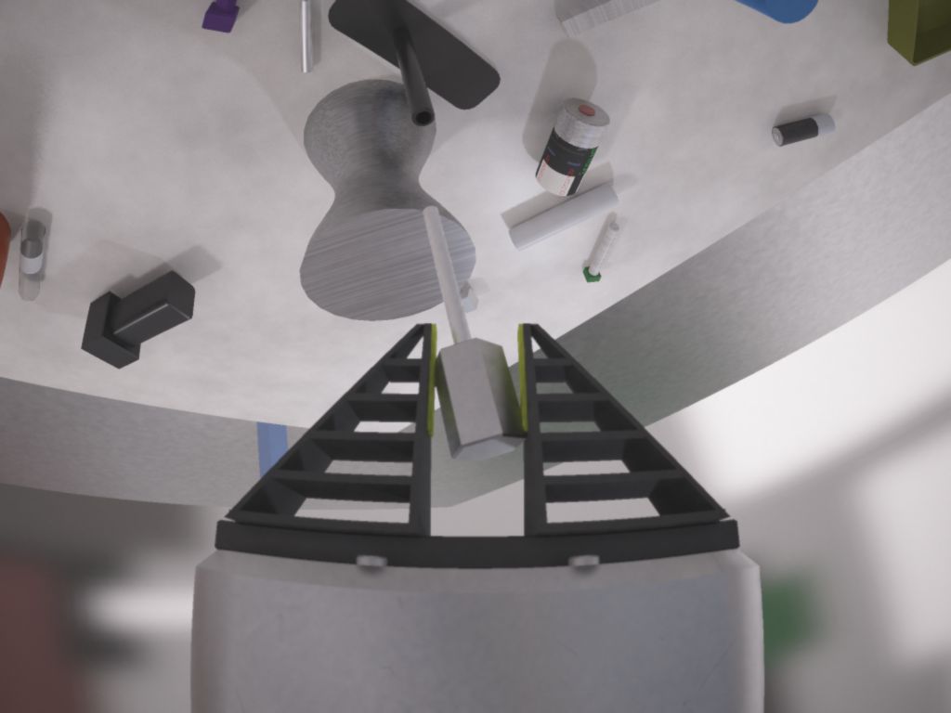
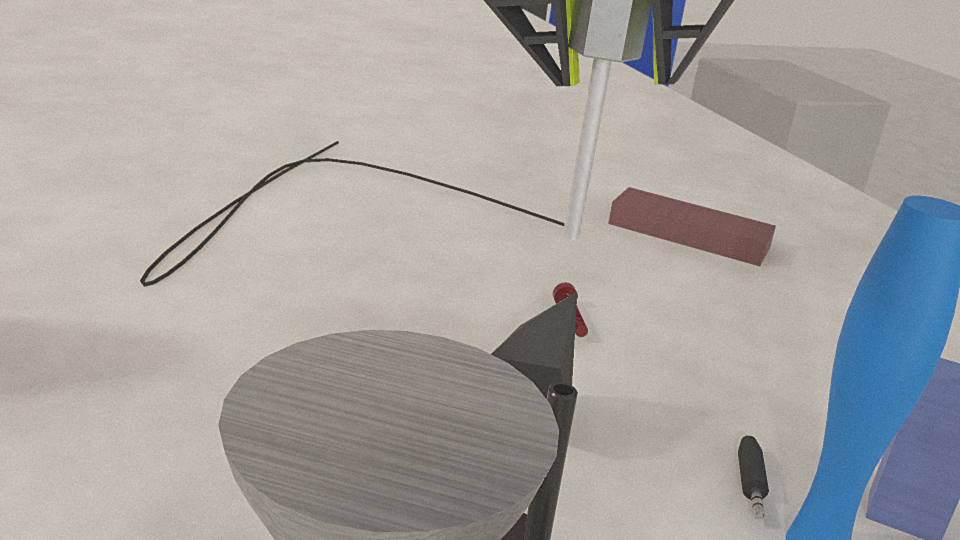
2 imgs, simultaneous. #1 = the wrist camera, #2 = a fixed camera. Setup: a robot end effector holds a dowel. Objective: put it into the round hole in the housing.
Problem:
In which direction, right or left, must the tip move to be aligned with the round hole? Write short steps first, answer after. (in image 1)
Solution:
Tip at (430, 211), round hole at (423, 117)
Gap along the axis ≈ 42.6 mm
Pushed straight in, it lands at (409, 121)
Its miss has a component of 14.4 px left
Scale that way ≈ 3.1 px/mm
Offset = 14.4 / 3.1 = 4.6 mm
Final answer: right
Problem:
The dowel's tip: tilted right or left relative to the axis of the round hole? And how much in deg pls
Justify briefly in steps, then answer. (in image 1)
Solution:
Tip at (430, 211)
50 mm back along its center line: (472, 380)
If it were straight, that would be at (470, 381)
The difference has a component of 2.3 px right
At about 4.75 px/mm, that's 2.3 / 4.75 = 0.5 mm
Its back end leans asin(0.5 / 50) = 1° that way, so its tip points left
Final answer: left, 1 deg
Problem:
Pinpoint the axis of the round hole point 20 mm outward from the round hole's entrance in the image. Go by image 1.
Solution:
(433, 154)
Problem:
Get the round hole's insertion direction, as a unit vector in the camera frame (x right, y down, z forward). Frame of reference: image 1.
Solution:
[-0.22, -0.87, 0.43]
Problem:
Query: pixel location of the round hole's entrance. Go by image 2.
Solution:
(563, 389)
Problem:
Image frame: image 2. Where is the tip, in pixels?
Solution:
(571, 236)
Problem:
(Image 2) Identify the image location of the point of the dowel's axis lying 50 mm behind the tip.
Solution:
(608, 25)
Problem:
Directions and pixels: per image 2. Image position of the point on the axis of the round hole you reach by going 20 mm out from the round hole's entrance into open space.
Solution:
(575, 322)
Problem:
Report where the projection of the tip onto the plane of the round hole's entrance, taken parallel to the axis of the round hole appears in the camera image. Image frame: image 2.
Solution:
(546, 385)
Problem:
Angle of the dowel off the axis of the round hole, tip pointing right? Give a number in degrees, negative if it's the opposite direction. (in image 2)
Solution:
-1
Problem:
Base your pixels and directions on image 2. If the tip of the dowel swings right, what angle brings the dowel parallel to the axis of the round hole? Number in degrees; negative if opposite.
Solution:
1
